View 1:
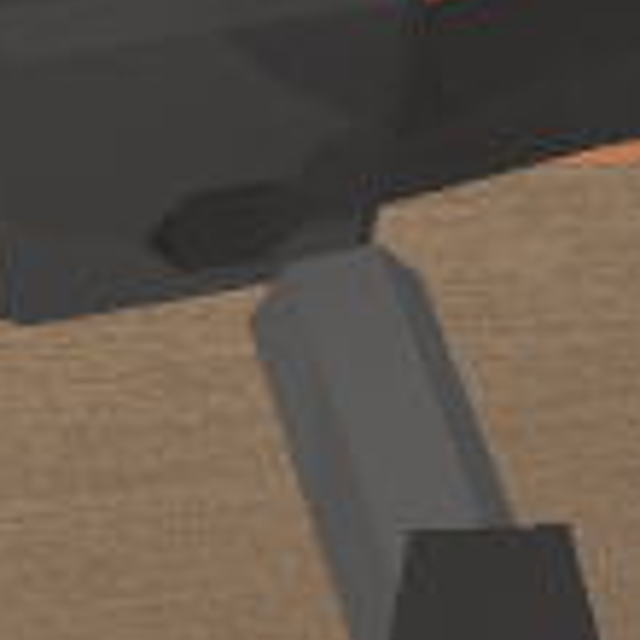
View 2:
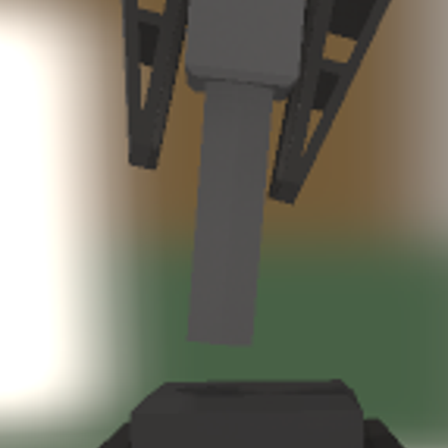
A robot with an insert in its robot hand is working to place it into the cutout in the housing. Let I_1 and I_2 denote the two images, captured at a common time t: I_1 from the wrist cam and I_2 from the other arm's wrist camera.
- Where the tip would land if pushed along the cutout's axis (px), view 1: (302, 195)
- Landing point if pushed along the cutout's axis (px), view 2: (220, 392)
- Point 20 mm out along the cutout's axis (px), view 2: (203, 235)
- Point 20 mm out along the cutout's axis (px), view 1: (328, 565)
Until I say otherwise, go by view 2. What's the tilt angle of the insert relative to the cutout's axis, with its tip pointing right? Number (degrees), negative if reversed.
-6.1
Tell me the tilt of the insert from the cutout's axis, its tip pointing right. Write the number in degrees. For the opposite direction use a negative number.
-6.1
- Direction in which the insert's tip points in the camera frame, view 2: [-0.09, 0.98, 0.17]
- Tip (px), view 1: (334, 298)
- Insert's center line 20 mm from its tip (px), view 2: (232, 181)
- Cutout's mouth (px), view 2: (207, 389)
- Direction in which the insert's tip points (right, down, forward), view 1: [-0.32, -0.69, 0.65]
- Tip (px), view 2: (219, 342)
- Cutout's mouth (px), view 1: (229, 228)
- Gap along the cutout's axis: 6.4 mm
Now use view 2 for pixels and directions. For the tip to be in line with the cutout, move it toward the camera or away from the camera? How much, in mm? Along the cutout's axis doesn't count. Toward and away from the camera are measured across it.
Away, 4.1 mm
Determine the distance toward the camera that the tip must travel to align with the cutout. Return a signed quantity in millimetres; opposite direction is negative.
-4.1
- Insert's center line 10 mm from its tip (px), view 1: (391, 459)
